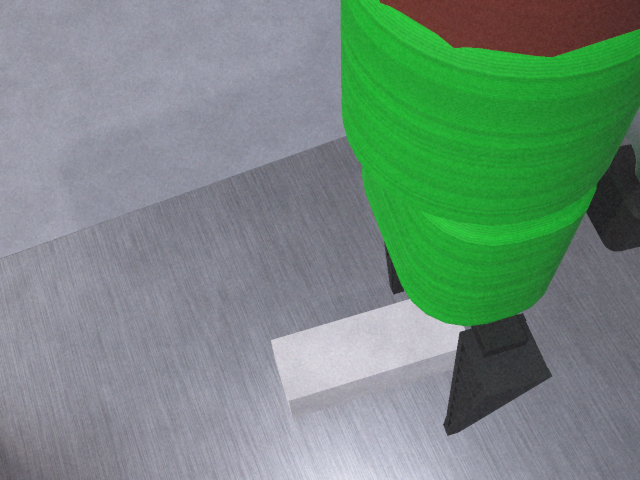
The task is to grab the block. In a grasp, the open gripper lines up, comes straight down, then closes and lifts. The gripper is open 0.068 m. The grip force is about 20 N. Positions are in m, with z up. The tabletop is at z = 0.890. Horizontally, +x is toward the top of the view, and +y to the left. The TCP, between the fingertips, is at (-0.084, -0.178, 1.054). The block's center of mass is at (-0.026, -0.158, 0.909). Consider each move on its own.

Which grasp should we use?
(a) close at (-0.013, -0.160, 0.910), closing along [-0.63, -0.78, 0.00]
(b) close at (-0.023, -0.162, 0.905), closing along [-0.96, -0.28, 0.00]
(b)

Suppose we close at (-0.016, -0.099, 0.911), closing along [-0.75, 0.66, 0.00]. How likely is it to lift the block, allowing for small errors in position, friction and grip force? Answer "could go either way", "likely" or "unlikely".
unlikely

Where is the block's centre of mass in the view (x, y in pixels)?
(369, 353)

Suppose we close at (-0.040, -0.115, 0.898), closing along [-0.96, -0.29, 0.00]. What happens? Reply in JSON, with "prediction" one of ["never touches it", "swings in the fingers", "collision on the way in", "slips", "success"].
{"prediction": "success"}

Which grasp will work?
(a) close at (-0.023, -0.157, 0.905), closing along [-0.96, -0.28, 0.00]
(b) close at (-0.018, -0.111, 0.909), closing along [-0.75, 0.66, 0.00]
(a)

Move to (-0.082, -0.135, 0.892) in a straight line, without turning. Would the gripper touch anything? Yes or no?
Yes
